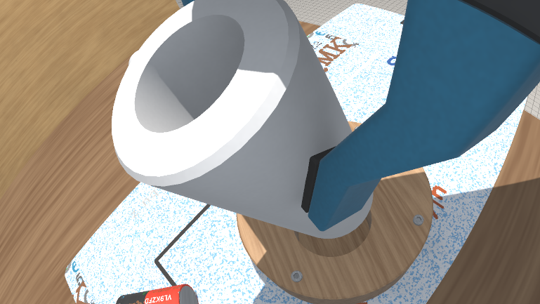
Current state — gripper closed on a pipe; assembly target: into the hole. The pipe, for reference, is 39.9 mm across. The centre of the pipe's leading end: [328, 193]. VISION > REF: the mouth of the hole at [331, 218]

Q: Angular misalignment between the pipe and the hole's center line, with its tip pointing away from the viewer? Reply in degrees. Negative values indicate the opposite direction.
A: 14
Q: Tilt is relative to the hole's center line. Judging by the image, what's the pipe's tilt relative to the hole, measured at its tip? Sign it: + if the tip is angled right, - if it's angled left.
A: 12°
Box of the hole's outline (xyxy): [292, 183, 371, 256]
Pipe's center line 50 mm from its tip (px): [286, 155]
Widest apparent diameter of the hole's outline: 79 px
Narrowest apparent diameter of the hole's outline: 72 px
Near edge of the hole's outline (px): [337, 256]
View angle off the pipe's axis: 19°
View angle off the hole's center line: 24°
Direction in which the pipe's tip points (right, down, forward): [0.42, 0.19, 0.89]
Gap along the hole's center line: 27.9 mm
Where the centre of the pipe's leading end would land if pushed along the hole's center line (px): [332, 219]
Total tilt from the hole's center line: 18°
